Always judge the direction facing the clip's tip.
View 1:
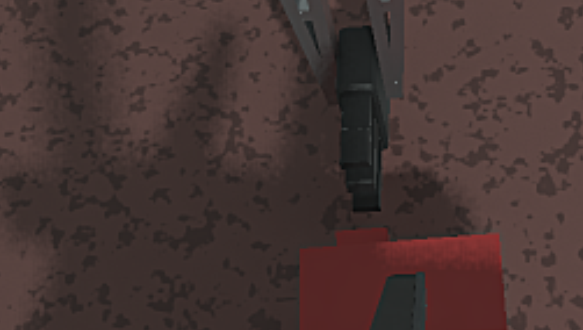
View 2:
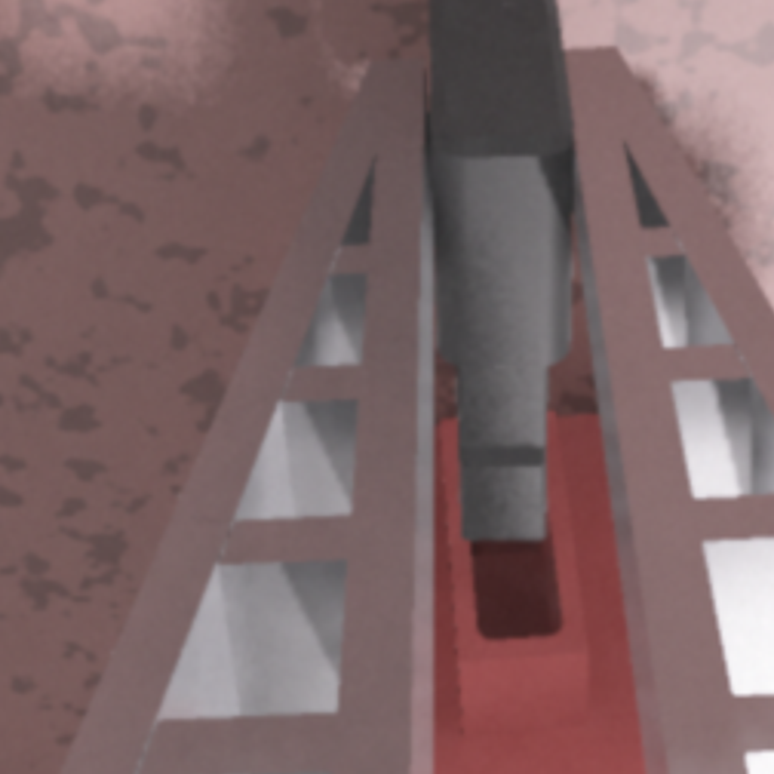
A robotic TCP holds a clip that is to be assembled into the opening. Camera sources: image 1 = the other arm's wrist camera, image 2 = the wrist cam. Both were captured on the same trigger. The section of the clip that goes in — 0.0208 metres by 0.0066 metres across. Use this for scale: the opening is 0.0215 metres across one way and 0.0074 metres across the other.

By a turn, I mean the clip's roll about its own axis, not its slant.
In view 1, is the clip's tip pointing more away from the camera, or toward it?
Toward
